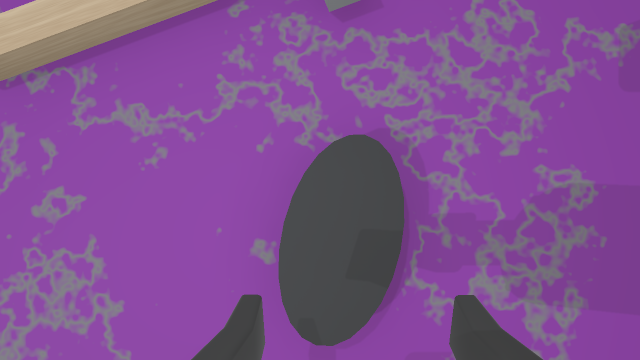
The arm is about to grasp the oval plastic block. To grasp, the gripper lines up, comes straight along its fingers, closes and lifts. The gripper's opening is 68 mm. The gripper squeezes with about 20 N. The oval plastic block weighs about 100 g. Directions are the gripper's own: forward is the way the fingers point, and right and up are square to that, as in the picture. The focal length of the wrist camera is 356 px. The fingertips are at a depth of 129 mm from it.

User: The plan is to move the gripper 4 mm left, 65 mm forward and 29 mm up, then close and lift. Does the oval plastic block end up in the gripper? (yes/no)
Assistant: no

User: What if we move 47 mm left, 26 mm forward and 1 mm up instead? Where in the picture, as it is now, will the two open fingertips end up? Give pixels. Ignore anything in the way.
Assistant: (166, 278) and (322, 278)
